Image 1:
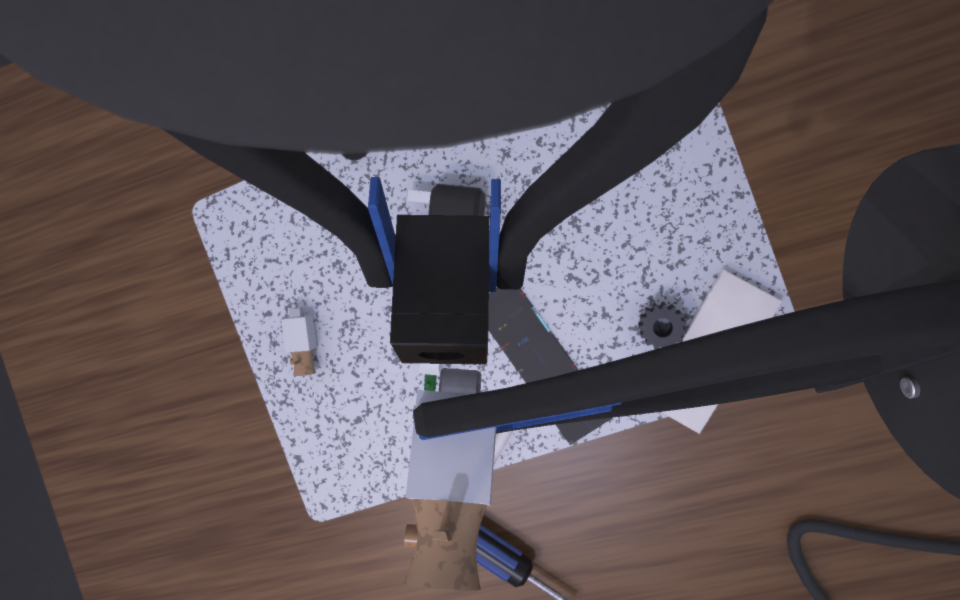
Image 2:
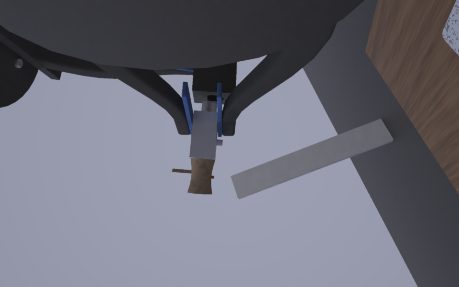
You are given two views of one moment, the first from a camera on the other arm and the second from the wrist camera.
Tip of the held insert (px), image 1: (461, 371)
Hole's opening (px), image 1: (441, 355)
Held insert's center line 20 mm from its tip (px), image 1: (452, 470)
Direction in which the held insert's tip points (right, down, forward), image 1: [0.08, -0.94, 0.32]
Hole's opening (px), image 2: (213, 98)
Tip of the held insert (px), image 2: (208, 103)
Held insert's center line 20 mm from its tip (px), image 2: (204, 146)
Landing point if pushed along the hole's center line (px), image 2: (208, 95)
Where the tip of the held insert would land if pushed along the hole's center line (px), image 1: (461, 353)
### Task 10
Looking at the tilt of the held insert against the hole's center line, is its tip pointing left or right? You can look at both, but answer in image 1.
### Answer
Right
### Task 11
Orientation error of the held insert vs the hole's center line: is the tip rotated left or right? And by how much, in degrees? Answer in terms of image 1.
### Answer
4° right
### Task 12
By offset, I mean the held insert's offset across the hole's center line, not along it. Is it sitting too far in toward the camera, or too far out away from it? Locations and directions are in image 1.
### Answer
Too far in toward the camera
